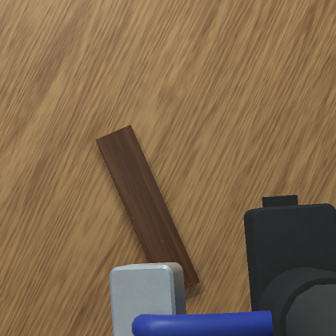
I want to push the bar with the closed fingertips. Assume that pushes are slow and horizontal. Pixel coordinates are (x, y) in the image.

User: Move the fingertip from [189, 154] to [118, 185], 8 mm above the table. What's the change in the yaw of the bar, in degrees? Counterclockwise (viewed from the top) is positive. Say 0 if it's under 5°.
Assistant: 30
